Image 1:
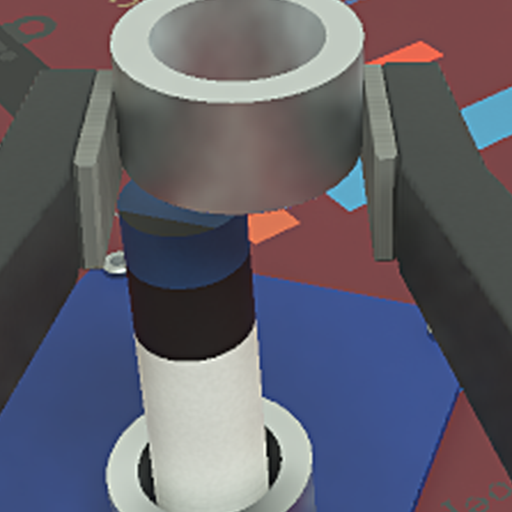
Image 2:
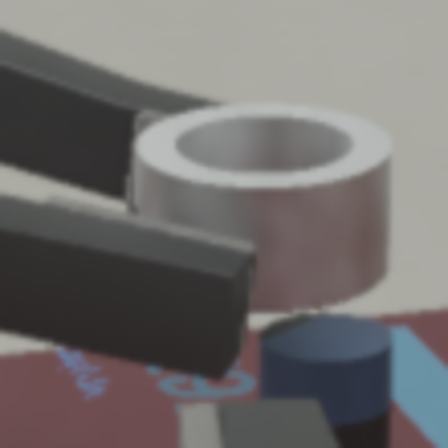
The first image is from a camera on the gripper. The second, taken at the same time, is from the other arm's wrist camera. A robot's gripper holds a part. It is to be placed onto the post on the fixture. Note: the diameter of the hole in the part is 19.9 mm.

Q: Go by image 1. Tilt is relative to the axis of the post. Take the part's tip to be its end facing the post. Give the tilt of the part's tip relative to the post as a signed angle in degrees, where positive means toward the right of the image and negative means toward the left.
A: -2.1°
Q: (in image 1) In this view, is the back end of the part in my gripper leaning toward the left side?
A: No
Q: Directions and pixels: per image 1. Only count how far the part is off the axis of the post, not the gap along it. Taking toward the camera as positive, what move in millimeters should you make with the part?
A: -5.7 mm
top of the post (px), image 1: [181, 197]
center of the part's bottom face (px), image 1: [241, 144]
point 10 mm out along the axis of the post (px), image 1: [174, 129]
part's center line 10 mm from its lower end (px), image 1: [239, 70]
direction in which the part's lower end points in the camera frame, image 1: [-0.01, 0.87, 0.49]
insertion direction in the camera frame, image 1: [0.02, 0.87, 0.50]
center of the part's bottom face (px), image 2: [264, 266]
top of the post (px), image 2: [325, 336]
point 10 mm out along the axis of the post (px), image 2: [326, 254]
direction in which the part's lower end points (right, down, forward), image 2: [0.01, 0.92, 0.39]
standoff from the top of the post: 10.7 mm
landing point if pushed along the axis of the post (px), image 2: [263, 355]
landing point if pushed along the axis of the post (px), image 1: [247, 218]
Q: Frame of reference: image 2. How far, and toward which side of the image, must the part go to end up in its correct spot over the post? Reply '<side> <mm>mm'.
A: right 7.1mm
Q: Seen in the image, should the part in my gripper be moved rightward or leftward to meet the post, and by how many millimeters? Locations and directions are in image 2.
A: Rightward, 7.1 mm
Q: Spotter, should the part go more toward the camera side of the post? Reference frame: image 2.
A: No
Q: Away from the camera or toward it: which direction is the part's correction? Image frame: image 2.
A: Away from the camera.
